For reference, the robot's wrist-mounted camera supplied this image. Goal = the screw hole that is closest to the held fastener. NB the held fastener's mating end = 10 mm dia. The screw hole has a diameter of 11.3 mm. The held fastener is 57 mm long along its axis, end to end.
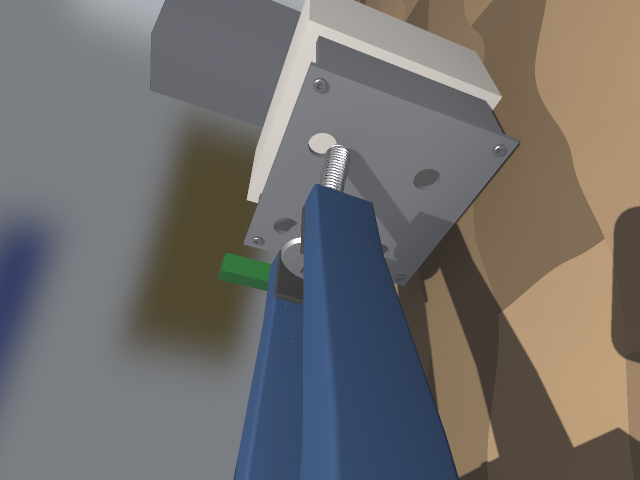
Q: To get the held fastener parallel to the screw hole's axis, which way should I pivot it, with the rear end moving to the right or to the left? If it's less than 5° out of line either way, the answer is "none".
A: Right

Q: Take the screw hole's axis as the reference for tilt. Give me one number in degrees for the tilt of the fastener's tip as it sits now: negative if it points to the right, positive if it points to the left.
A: -10°

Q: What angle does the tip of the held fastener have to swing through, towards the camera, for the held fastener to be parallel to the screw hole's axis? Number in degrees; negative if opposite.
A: 0

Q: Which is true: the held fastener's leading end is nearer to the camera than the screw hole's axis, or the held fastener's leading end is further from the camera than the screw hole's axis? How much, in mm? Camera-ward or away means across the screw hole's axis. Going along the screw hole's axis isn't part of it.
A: 1.1 mm further

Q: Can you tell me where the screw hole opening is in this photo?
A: (322, 145)

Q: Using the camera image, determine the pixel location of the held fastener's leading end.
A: (338, 154)

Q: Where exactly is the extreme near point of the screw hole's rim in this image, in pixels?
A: (321, 133)

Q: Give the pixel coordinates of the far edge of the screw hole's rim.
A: (322, 157)

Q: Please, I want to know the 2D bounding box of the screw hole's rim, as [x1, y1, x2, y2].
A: [308, 132, 336, 157]

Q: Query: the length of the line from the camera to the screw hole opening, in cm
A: 18.3 cm

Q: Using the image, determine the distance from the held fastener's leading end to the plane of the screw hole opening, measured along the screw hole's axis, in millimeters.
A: 5.0

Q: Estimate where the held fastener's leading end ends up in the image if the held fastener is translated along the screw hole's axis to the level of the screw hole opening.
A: (338, 147)
